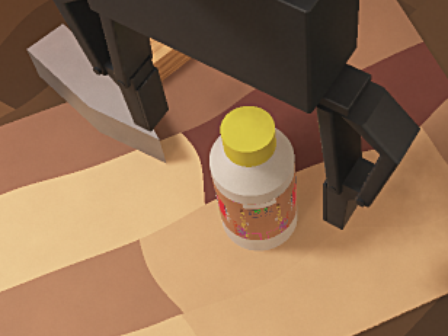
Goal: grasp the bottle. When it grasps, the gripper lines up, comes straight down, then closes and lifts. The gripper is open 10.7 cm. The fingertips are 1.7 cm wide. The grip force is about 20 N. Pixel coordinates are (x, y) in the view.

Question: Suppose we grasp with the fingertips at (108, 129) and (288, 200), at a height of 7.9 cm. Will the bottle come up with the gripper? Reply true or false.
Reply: false
